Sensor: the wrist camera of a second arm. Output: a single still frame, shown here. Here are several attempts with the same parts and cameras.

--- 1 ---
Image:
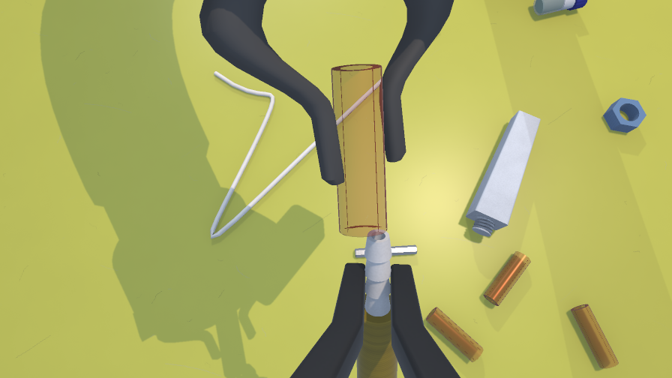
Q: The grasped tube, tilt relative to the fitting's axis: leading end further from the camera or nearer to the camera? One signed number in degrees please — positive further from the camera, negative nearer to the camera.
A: -21

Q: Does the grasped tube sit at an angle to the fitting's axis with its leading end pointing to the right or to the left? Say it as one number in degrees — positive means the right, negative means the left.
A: 2

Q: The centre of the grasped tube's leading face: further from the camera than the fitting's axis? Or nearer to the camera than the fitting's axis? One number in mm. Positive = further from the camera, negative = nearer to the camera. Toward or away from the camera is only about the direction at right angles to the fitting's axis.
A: -3.7

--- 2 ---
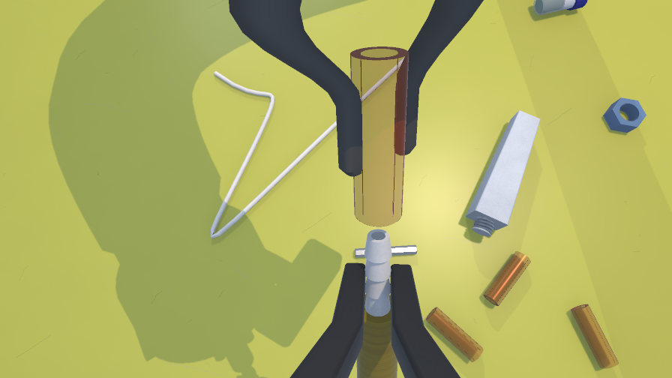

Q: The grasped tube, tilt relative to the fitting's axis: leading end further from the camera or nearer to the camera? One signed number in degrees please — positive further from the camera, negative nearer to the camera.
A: 0

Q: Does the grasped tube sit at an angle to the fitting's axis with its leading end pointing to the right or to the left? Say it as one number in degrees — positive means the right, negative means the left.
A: 0

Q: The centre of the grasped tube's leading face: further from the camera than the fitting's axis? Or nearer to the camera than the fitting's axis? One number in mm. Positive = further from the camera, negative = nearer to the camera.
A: 0.1

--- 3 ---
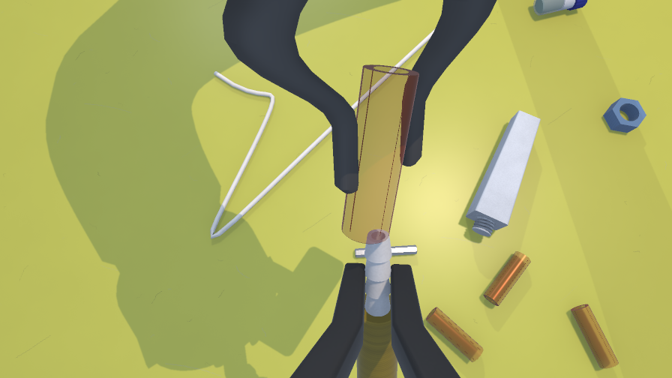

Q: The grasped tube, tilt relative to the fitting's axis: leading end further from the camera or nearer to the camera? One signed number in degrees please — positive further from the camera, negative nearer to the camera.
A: -7

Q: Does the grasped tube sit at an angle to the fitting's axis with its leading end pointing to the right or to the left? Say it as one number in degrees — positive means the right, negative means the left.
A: -8

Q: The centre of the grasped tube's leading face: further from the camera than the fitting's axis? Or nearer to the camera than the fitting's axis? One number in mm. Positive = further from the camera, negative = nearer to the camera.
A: -3.8

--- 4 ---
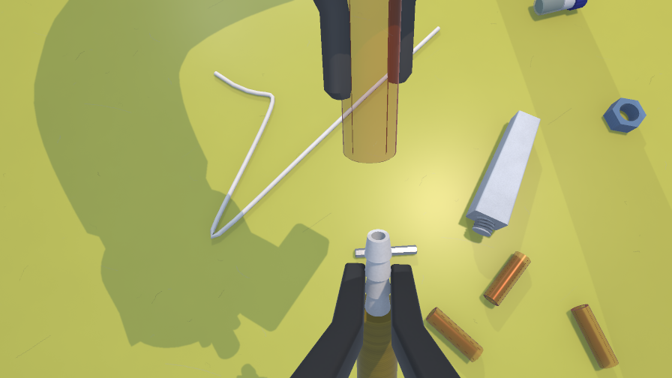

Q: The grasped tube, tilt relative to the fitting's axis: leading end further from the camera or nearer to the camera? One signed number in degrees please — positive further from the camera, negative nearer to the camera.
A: 0

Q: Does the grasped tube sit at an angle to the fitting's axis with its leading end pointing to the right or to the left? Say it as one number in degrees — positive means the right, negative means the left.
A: 0

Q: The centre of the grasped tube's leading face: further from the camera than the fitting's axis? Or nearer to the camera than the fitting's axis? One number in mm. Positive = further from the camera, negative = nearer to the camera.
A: -2.3

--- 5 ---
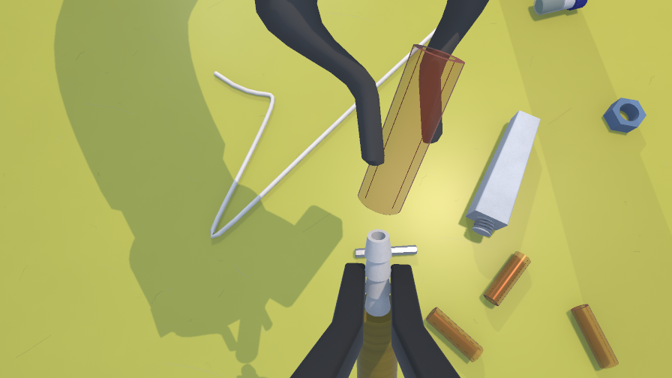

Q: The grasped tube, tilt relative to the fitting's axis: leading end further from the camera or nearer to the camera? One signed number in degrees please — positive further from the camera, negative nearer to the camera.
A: -3

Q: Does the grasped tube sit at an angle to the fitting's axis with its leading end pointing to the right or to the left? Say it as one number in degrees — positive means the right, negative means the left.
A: -19

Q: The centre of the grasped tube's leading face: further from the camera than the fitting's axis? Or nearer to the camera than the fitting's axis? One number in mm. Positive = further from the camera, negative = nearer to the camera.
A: 5.8

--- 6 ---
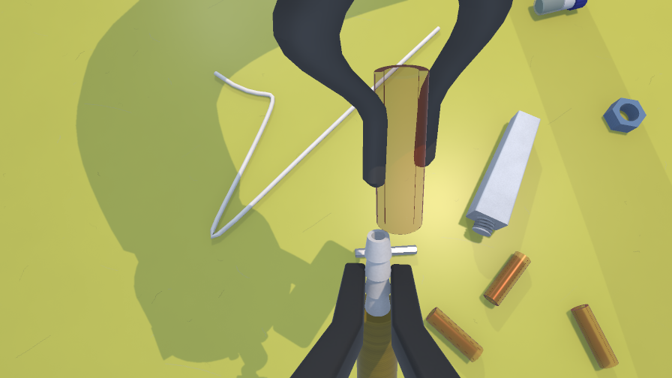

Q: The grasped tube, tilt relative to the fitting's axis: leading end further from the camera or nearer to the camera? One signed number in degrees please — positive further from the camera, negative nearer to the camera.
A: 0

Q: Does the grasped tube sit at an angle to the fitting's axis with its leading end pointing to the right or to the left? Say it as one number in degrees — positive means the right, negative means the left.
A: 1

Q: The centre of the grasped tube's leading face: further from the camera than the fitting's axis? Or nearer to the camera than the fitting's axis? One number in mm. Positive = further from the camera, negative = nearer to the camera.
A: 4.3

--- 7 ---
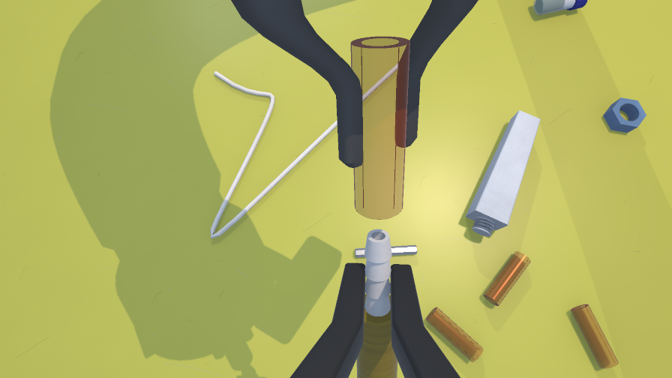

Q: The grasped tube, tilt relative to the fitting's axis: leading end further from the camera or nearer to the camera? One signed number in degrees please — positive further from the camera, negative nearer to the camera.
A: 0

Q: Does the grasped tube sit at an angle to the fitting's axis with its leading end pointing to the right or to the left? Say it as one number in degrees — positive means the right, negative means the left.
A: 0

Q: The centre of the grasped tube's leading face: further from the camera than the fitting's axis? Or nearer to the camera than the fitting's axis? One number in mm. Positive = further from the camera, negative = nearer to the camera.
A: 0.0

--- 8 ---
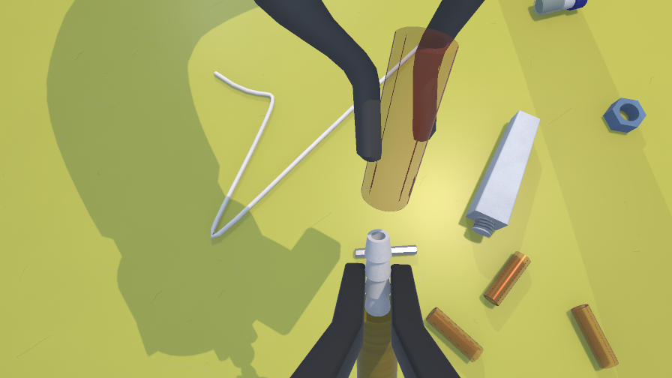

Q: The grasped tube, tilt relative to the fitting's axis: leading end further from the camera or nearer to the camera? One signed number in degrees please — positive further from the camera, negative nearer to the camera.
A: 11

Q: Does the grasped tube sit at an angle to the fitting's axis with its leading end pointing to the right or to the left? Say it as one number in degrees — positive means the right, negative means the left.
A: -10

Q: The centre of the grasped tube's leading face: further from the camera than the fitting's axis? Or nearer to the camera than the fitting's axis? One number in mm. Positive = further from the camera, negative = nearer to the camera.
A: 0.8
